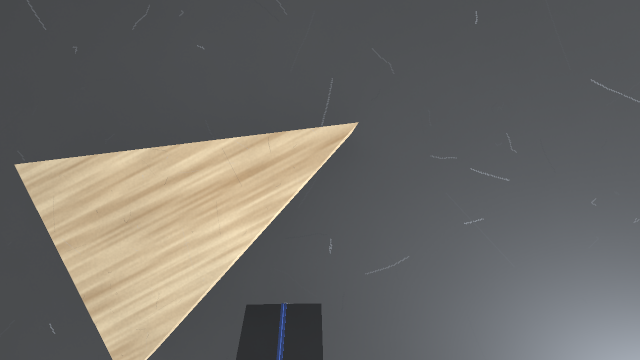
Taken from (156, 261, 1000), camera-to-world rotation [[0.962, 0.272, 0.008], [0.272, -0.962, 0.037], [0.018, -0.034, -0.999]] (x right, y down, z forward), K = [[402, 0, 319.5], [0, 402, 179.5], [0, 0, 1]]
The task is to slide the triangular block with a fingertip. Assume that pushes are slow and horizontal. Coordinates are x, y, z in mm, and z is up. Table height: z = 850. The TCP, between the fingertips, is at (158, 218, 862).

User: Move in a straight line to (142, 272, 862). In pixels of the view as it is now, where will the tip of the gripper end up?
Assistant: (283, 149)

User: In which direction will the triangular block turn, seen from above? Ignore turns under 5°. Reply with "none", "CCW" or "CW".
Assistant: CCW
